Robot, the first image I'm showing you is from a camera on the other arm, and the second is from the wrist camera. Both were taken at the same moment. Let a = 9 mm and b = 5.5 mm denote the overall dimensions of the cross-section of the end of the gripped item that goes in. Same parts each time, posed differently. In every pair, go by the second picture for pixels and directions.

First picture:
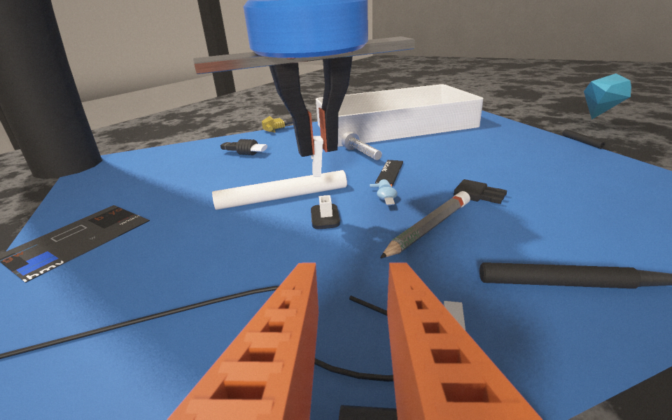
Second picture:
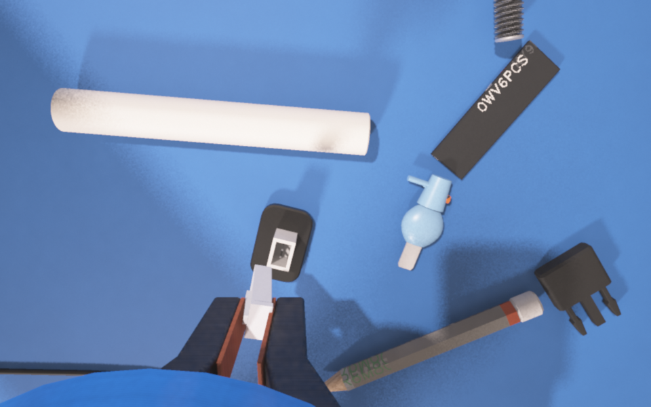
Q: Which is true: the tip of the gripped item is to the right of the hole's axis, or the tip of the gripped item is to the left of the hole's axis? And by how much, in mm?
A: left, 5 mm

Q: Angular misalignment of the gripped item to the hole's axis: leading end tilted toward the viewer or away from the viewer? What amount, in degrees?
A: toward, 0.1 degrees

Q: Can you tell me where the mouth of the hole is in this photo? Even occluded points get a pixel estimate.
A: (281, 254)

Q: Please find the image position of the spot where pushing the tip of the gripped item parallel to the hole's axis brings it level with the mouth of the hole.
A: (268, 254)

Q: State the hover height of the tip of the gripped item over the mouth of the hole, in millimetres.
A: 21 mm

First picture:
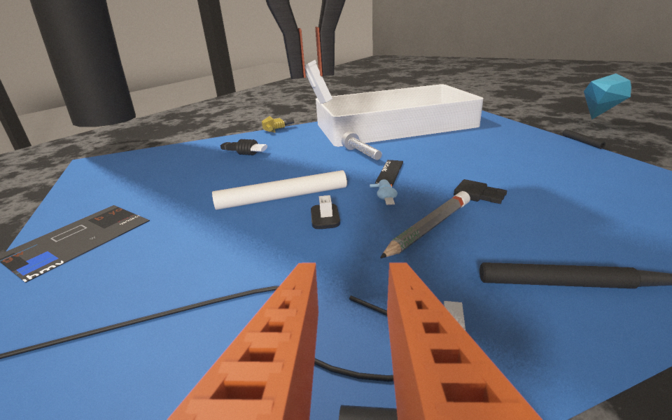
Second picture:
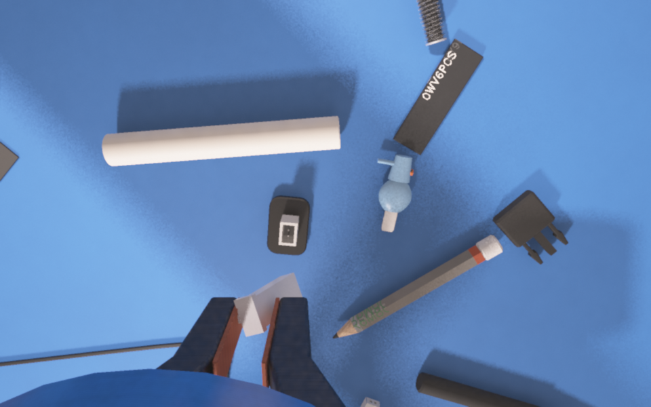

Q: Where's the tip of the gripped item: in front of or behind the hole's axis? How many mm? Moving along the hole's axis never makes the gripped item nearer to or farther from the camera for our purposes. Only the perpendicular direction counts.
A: in front, 9 mm

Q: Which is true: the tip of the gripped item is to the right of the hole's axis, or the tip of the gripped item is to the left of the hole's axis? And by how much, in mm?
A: right, 6 mm

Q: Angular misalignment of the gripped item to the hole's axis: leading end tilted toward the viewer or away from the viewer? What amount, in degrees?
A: away, 4.8 degrees

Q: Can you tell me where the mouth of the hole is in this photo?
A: (288, 234)

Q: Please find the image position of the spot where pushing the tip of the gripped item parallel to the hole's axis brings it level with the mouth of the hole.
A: (302, 219)

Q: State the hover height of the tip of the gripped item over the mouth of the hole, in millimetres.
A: 71 mm

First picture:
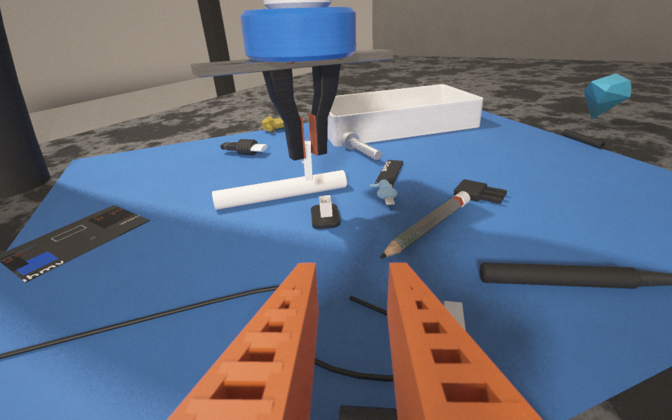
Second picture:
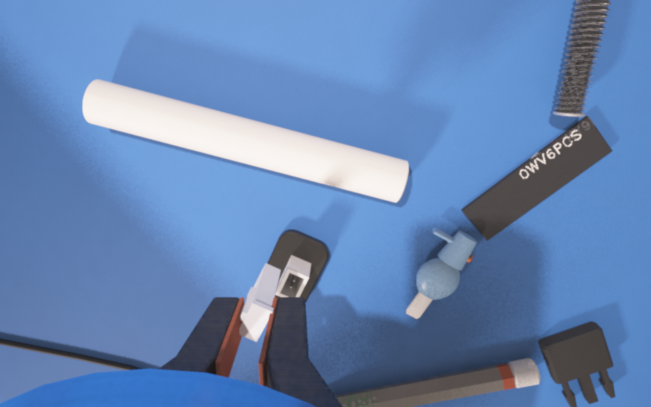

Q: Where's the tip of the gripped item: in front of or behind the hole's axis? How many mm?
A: in front, 9 mm

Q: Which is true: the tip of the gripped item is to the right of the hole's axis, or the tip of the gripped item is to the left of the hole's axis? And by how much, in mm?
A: left, 9 mm

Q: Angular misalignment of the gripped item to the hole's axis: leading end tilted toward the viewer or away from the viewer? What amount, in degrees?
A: away, 1.4 degrees

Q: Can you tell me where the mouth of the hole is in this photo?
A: (292, 286)

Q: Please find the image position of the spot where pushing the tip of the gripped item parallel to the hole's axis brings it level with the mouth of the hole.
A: (274, 257)

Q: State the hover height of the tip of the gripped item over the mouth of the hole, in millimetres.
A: 15 mm

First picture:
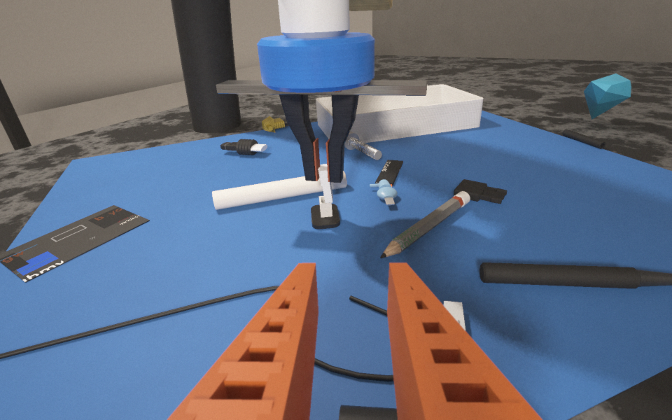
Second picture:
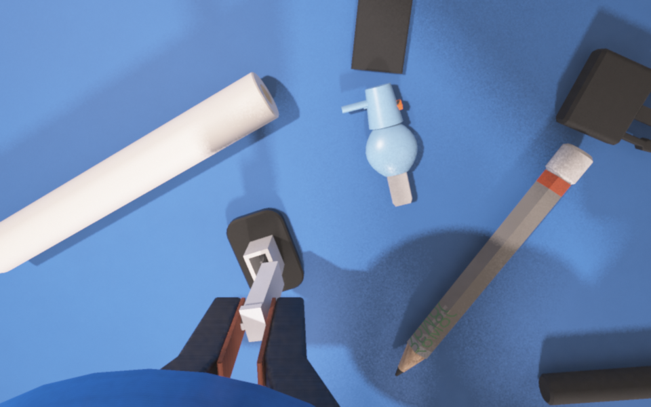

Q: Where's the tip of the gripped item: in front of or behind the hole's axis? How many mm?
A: 0 mm

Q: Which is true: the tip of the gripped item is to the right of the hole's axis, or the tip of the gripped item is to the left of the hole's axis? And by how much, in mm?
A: right, 4 mm

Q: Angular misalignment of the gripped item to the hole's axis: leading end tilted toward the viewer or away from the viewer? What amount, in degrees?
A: toward, 4.5 degrees

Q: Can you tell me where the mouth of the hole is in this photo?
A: (262, 268)

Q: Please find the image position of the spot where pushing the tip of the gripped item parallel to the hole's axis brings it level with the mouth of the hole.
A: (273, 272)

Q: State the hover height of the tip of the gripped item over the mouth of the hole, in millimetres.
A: 1 mm
